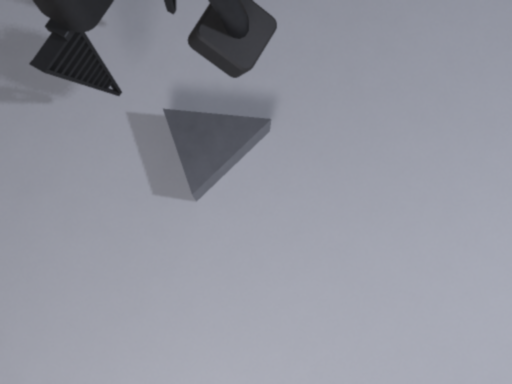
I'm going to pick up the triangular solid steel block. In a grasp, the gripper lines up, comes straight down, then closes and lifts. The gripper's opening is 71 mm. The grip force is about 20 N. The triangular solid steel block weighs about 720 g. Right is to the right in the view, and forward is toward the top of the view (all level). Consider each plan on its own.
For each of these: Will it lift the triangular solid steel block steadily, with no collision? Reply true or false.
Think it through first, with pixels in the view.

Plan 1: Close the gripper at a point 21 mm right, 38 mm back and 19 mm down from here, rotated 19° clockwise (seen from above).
Open fingertips: (139, 138) and (211, 80)
Their height above the table: 42 mm
Way in: clear.
Between the pads: nothing. They close 9 mm short of it.
Answer: false

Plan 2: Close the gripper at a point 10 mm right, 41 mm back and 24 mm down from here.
Open fingertips: (137, 152) and (186, 76)
Their height above the table: 37 mm
Way in: clear.
Between the pads: nothing. They close 4 mm short of it.
Answer: false
